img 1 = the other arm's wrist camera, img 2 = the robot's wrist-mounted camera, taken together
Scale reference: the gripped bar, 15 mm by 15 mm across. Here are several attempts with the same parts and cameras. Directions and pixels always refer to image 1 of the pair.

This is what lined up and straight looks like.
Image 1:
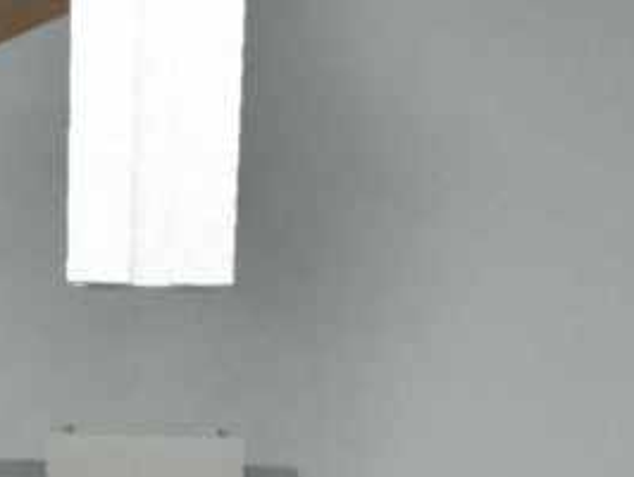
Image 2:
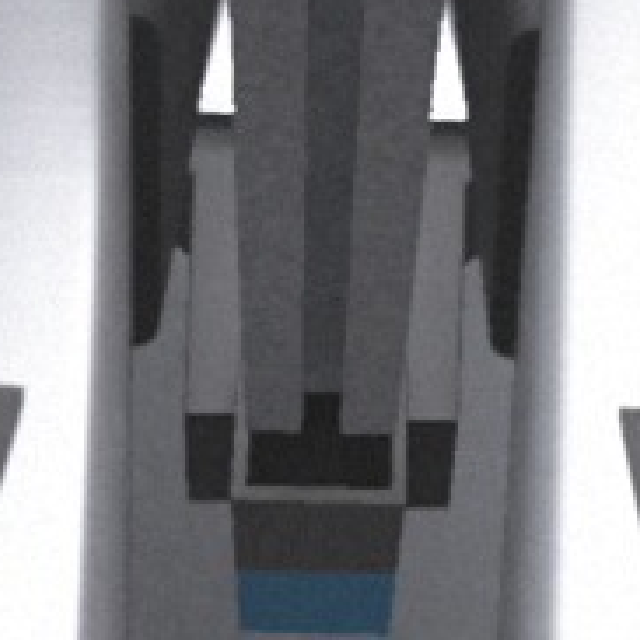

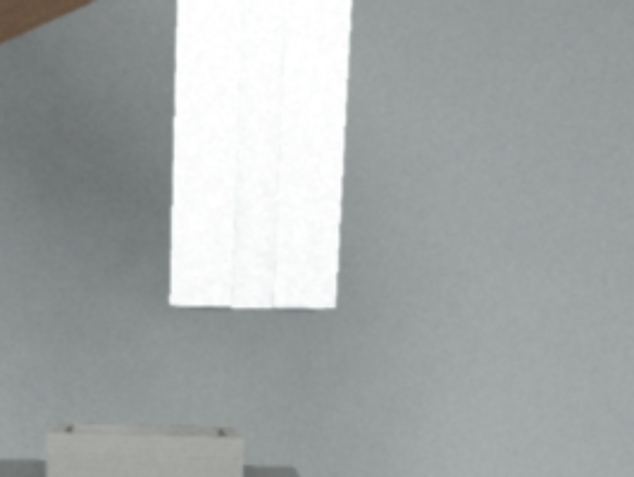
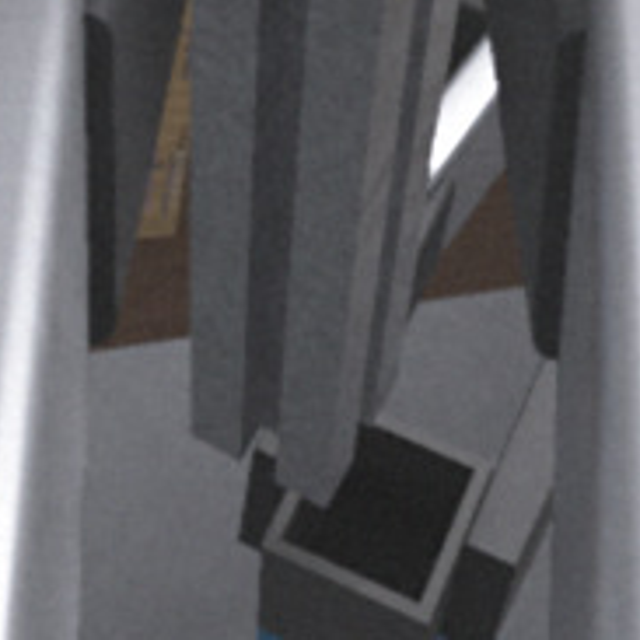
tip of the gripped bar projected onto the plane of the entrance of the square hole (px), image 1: (246, 432)
